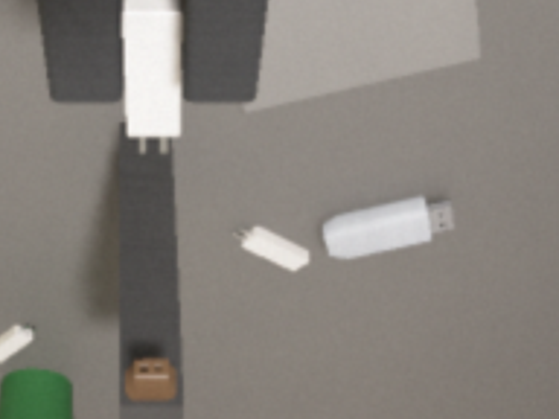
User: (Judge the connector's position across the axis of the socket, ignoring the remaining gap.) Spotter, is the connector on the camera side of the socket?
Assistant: Yes
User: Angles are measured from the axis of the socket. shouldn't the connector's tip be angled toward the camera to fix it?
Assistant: yes
